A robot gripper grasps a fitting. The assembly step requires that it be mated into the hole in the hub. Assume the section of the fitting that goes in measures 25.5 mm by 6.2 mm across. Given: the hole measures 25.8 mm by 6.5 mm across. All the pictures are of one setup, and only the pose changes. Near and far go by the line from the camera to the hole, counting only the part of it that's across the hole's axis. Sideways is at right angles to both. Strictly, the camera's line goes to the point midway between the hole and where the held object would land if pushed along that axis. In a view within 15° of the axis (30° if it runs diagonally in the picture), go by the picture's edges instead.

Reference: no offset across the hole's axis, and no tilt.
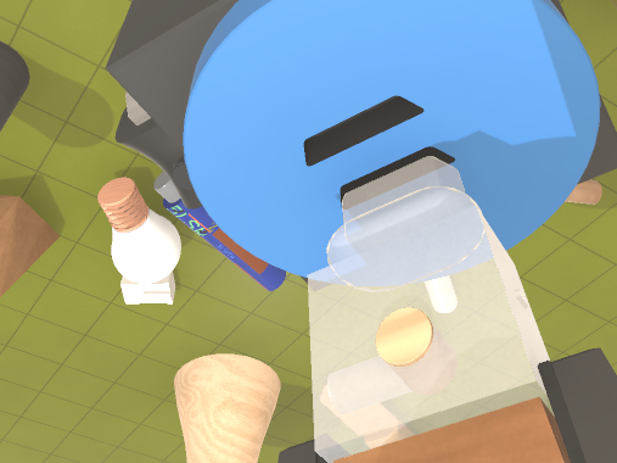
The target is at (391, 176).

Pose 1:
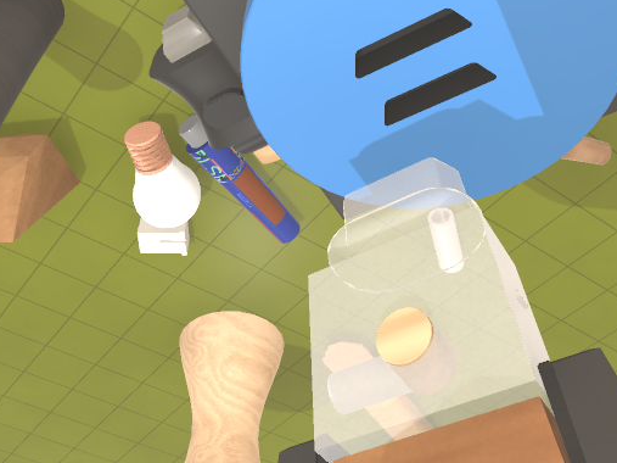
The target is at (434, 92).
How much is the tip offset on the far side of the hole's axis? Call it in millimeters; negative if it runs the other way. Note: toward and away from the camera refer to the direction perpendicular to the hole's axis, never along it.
6.8
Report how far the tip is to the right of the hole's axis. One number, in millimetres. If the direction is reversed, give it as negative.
-12.9
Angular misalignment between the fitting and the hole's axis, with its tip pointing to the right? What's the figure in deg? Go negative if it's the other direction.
0.0

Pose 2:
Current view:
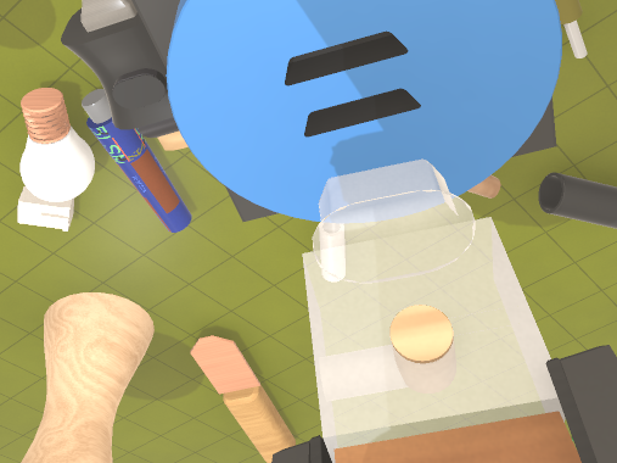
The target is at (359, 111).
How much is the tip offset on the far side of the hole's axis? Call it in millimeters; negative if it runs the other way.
5.6
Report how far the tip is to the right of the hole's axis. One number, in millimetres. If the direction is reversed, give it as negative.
1.1
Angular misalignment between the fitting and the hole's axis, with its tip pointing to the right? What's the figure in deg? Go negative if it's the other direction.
-1.7

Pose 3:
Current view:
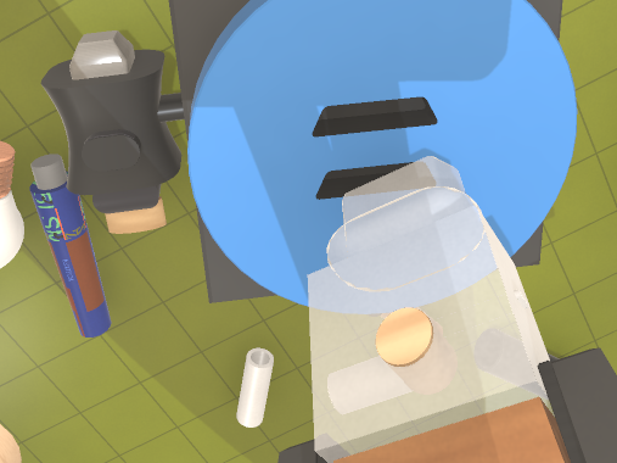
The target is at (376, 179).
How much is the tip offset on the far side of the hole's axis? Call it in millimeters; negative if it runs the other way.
-0.6
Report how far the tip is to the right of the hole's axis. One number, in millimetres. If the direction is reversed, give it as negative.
2.6
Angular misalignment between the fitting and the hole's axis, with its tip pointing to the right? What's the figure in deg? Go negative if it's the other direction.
10.8

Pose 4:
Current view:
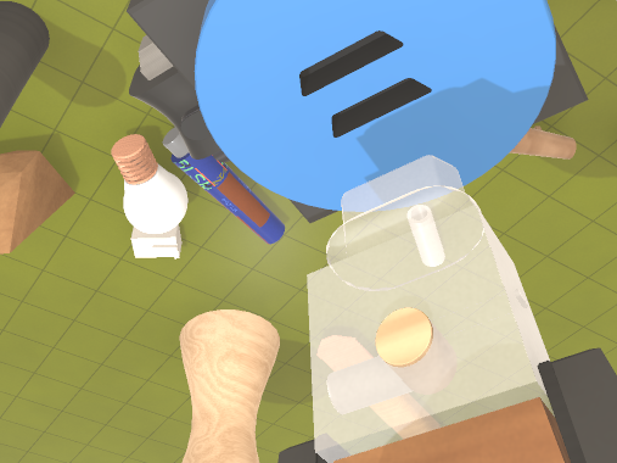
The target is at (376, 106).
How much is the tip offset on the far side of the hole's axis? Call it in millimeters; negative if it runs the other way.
0.1
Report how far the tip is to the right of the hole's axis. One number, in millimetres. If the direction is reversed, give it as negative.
0.1
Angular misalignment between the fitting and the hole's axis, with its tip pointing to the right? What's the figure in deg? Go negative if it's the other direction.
-0.1
